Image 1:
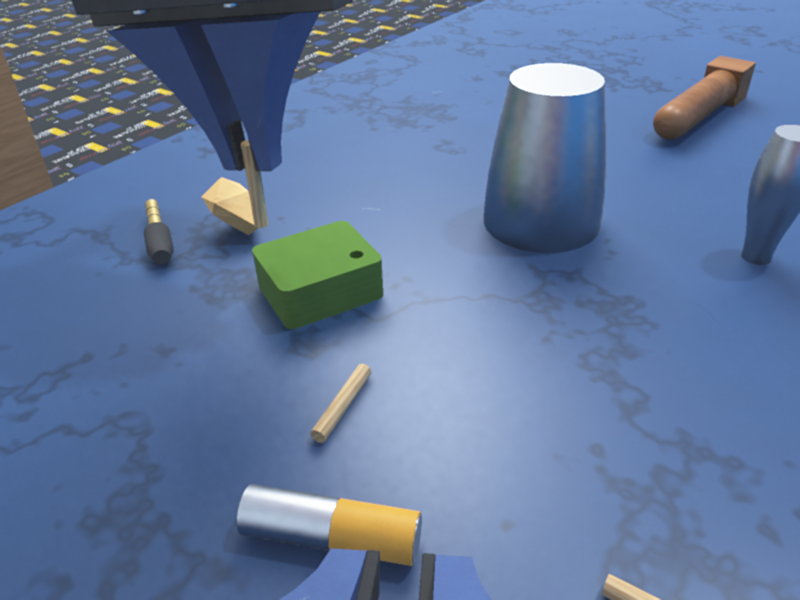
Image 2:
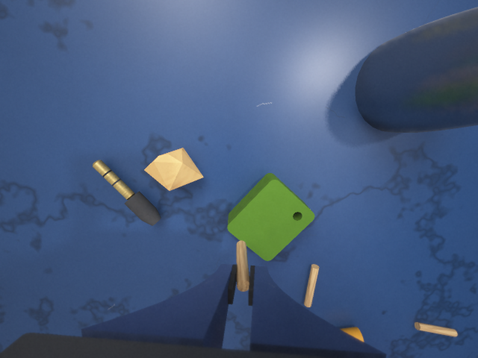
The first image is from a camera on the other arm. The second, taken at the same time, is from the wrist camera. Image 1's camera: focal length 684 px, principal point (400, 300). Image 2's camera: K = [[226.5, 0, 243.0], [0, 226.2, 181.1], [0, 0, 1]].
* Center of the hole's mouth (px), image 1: (356, 254)
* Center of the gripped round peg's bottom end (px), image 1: (261, 224)
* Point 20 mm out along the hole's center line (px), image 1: (353, 211)
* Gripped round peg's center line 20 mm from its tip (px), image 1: (254, 178)
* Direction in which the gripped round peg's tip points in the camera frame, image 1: [0.02, 0.81, 0.58]
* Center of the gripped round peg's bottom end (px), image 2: (241, 245)
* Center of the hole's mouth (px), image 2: (297, 216)
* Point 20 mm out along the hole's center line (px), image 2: (307, 231)
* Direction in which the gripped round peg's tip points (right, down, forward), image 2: [-0.04, -0.22, 0.97]
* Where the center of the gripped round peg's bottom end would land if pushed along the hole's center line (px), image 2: (240, 232)
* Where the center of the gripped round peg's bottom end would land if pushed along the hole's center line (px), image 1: (266, 255)
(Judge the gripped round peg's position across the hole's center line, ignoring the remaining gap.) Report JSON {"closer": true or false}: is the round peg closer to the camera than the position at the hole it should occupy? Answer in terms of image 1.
{"closer": false}
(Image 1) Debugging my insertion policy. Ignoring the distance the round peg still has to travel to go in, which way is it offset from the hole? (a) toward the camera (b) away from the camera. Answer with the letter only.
b
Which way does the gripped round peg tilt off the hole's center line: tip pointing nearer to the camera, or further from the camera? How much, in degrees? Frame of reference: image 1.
2° nearer
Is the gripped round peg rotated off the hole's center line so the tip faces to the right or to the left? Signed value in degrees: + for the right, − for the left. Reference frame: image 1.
-1
